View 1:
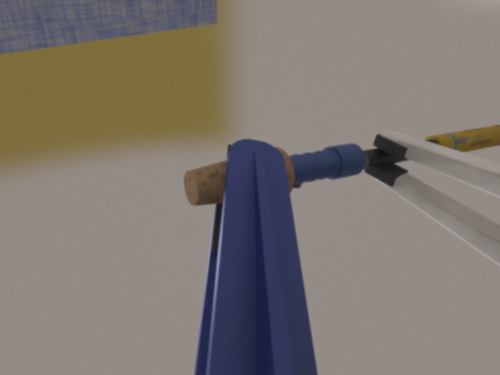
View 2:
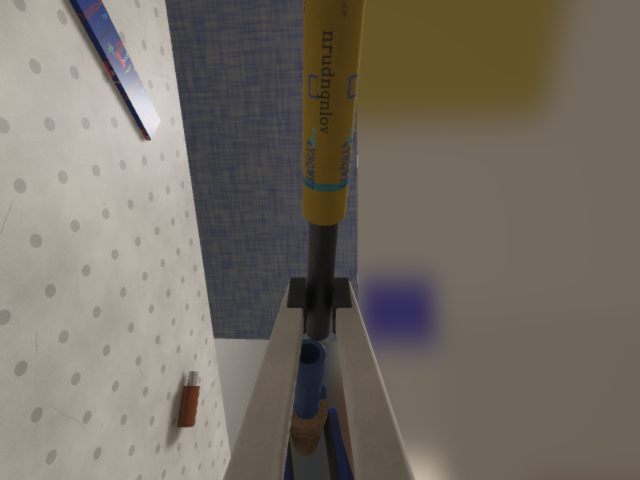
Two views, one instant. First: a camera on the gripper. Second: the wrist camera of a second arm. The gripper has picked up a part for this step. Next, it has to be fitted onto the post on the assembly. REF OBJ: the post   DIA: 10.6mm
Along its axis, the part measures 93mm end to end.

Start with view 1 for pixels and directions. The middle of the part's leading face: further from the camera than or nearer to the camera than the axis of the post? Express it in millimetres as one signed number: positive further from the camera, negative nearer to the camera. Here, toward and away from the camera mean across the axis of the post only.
-5
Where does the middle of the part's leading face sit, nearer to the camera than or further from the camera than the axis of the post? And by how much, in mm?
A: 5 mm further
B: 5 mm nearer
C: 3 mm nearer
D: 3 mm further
B
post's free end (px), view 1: (361, 160)
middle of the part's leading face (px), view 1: (353, 159)
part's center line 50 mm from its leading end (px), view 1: (276, 173)
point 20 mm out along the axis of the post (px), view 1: (335, 165)
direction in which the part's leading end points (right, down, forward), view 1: [0.85, -0.17, 0.50]
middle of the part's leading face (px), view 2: (307, 353)
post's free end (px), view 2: (317, 331)
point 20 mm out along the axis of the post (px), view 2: (316, 357)
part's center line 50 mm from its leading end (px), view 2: (306, 408)
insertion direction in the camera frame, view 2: [0.03, -0.78, -0.62]
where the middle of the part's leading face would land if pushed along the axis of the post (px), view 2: (308, 337)
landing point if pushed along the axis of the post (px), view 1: (368, 156)
